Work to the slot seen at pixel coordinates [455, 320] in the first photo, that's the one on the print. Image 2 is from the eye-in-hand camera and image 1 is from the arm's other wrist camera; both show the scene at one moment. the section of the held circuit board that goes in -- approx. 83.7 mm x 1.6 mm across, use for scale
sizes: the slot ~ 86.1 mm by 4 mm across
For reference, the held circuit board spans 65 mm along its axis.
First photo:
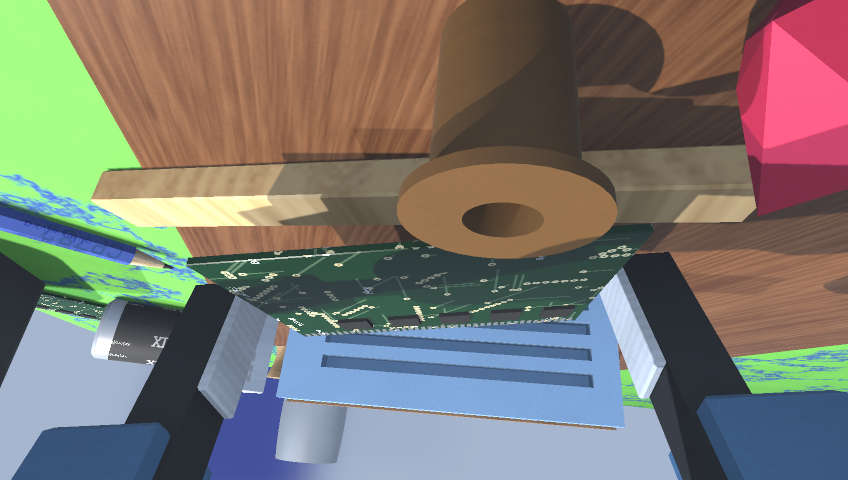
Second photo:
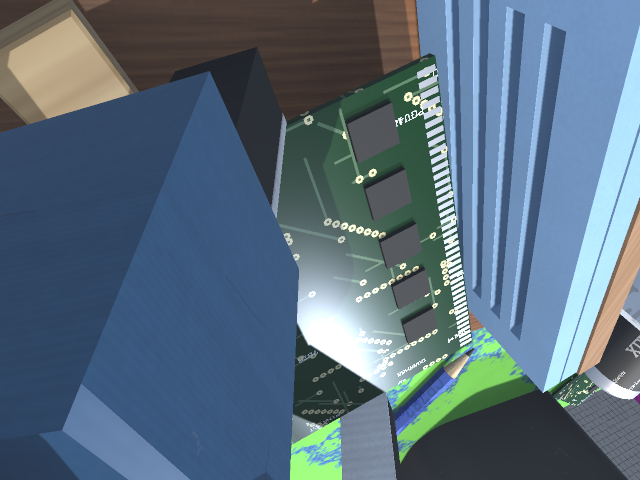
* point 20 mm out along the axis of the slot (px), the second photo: (402, 228)
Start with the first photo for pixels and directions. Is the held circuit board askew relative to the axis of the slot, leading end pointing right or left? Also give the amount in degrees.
0.1° left
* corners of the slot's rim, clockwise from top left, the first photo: (330, 307), (589, 322), (590, 335), (329, 318)
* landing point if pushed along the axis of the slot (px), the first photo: (439, 331)
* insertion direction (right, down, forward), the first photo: [0.09, 0.40, 0.91]
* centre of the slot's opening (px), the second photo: (478, 188)
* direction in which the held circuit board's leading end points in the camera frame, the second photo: [0.88, -0.45, 0.12]
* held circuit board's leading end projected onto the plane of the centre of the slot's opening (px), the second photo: (489, 214)
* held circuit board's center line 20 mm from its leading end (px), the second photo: (379, 273)
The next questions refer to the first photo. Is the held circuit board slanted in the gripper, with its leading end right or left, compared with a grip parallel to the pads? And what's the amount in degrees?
0.0°
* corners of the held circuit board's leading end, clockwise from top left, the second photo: (432, 63), (437, 65), (472, 337), (468, 334)
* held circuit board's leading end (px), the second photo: (456, 232)
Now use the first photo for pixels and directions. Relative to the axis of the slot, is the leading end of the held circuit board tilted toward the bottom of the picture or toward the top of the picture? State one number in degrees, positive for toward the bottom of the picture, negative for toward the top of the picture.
0.9
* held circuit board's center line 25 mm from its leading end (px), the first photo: (430, 304)
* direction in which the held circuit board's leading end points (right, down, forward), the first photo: [0.09, 0.41, 0.91]
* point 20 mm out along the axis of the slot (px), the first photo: (453, 305)
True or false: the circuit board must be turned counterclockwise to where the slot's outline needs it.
False
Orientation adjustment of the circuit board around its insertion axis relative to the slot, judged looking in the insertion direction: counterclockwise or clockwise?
clockwise
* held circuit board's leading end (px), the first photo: (437, 326)
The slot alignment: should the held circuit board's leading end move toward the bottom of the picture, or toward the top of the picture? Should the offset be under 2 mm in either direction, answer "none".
up
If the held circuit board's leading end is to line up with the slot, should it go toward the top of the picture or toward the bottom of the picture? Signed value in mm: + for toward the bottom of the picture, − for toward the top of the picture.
-4
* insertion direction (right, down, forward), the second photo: [0.88, -0.46, 0.13]
